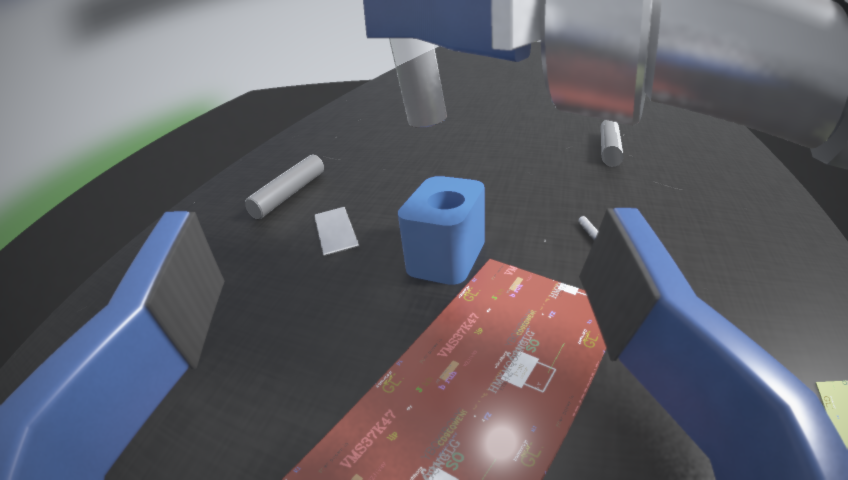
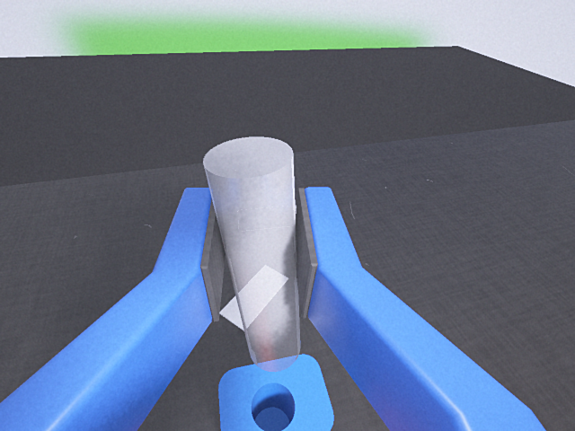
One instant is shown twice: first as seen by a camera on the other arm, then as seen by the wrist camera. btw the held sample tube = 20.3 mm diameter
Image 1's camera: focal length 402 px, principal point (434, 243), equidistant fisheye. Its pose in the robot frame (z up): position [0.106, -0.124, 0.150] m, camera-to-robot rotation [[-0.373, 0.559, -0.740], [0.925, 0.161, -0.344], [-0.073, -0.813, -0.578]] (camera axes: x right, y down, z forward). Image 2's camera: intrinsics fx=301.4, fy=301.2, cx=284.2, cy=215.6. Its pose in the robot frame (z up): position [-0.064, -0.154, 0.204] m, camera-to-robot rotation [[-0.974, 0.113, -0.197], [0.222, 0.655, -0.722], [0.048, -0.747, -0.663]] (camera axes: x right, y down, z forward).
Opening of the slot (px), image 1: (446, 199)
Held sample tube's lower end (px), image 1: (427, 120)
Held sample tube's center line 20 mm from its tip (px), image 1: (420, 84)
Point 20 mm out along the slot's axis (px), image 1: (444, 167)
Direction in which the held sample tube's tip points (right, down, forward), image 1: [0.18, 0.77, 0.61]
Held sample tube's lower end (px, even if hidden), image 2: (275, 347)
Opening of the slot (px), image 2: (273, 406)
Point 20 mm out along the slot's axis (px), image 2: (274, 391)
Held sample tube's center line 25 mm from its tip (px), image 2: (269, 309)
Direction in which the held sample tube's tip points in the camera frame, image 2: [0.05, 0.79, 0.62]
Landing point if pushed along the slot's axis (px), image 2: (272, 389)
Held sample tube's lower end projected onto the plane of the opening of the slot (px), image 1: (434, 197)
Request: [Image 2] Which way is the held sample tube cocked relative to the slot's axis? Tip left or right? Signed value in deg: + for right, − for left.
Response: 5.9
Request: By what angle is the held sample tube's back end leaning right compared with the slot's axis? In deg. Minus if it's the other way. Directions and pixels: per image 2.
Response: -5.9
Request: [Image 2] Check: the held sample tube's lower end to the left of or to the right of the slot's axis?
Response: Left
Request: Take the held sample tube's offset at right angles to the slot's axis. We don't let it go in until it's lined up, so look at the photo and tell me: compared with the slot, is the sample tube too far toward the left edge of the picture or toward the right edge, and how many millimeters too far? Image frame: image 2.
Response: Toward the left edge, 1 mm
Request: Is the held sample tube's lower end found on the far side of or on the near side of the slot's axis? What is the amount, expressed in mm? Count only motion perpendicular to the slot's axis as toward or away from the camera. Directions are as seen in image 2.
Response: Far side, 8 mm
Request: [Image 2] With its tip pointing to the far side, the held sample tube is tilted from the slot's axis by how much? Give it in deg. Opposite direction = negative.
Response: -3.3
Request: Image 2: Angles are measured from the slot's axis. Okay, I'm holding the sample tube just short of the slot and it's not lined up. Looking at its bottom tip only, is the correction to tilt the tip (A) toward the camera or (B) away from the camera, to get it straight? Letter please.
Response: B
